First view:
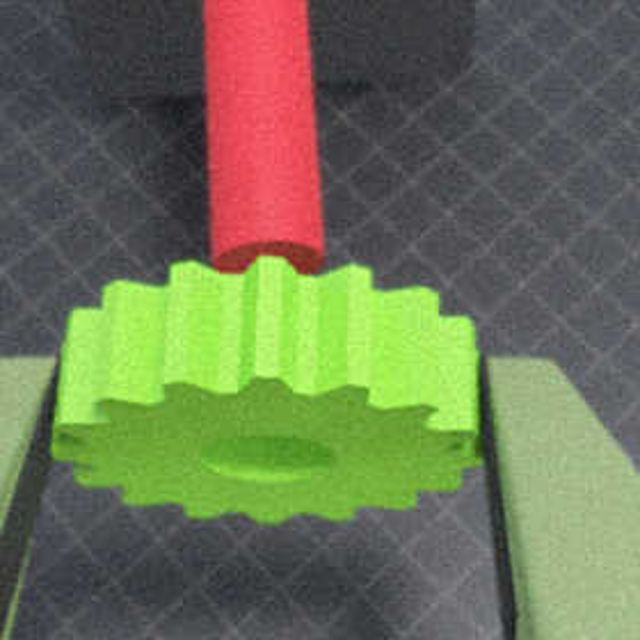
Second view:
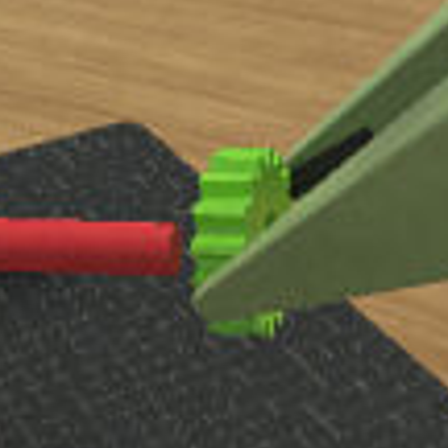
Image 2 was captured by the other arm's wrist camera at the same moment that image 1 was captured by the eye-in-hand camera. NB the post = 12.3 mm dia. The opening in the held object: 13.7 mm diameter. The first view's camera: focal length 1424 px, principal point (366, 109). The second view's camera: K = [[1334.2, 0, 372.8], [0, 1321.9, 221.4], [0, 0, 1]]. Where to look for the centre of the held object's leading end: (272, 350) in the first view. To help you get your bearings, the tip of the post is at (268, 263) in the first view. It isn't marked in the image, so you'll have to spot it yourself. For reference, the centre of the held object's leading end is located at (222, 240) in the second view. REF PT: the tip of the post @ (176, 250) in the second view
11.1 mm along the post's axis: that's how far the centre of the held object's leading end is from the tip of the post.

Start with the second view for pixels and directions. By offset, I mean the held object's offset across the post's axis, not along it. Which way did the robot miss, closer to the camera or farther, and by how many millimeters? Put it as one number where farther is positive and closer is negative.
-1.4 mm
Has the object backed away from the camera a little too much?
No
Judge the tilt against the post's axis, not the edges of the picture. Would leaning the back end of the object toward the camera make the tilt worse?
Yes
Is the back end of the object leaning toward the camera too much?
Yes
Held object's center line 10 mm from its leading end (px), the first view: (269, 443)
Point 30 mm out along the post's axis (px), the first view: (283, 540)
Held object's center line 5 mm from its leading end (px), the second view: (243, 241)
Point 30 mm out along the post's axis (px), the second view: (304, 253)
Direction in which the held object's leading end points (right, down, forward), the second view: [-0.98, -0.02, 0.20]
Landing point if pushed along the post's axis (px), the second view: (175, 239)
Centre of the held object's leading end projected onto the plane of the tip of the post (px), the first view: (267, 253)
